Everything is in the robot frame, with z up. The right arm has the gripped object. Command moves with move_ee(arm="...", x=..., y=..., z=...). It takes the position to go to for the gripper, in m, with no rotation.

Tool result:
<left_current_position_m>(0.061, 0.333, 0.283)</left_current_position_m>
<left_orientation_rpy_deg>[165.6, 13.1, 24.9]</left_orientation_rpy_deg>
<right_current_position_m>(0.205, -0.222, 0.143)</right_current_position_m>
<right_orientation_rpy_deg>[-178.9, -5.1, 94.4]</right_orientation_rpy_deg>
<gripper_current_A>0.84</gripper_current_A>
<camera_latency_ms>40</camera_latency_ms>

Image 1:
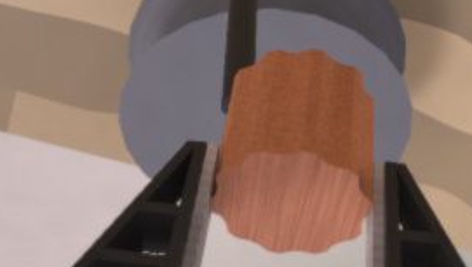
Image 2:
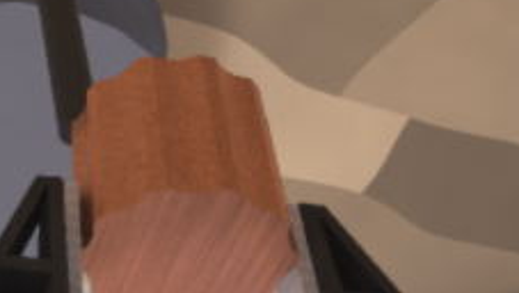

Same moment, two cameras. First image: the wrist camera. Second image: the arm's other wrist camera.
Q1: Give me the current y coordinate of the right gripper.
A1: -0.222 m
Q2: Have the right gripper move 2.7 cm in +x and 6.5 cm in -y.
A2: move_ee(arm="right", x=0.232, y=-0.287, z=0.143)
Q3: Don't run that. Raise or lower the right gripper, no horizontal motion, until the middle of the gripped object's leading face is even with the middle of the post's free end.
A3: move_ee(arm="right", x=0.205, y=-0.222, z=0.142)
